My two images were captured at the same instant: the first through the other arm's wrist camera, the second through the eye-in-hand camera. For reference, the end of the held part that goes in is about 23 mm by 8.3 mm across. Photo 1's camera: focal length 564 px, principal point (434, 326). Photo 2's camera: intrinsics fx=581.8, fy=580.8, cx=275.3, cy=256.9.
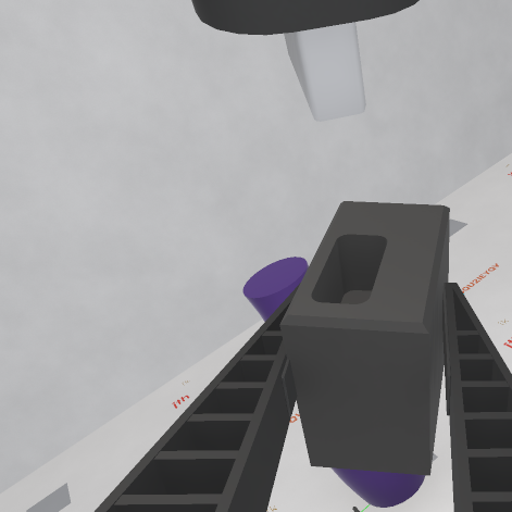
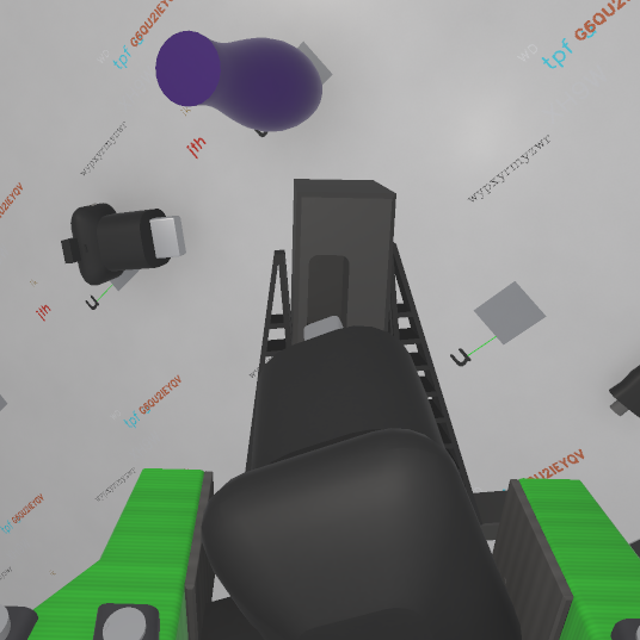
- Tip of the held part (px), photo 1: (326, 84)
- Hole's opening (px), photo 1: (352, 266)
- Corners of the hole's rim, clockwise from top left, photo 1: (339, 233), (389, 236), (367, 305), (307, 301)
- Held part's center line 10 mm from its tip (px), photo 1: (314, 19)
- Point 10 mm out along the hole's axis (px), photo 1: (347, 223)
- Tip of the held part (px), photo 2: (338, 358)
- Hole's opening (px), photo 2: (327, 299)
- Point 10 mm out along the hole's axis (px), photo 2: (330, 310)
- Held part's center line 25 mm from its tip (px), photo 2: (348, 434)
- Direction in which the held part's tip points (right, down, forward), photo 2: [0.02, -0.41, 0.91]
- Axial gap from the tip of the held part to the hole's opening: 36.8 mm
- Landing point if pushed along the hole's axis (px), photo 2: (326, 309)
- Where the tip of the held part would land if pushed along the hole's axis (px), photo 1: (347, 273)

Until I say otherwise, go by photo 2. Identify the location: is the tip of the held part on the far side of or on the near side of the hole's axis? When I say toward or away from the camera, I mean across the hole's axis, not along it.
Far side

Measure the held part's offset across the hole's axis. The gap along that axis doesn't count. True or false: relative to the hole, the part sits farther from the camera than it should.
True

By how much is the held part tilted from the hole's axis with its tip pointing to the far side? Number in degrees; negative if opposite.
-11

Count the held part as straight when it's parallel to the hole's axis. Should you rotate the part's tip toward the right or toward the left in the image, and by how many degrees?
Toward the left, 3°

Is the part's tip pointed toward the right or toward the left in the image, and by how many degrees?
Toward the right, 3°

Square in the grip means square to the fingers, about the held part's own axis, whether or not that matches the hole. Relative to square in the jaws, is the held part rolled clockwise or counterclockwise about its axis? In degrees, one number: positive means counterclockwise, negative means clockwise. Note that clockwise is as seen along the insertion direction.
24

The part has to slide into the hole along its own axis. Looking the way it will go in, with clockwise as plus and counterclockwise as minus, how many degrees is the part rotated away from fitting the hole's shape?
-24°

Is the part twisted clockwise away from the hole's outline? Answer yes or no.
No

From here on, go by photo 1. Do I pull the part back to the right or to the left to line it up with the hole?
right
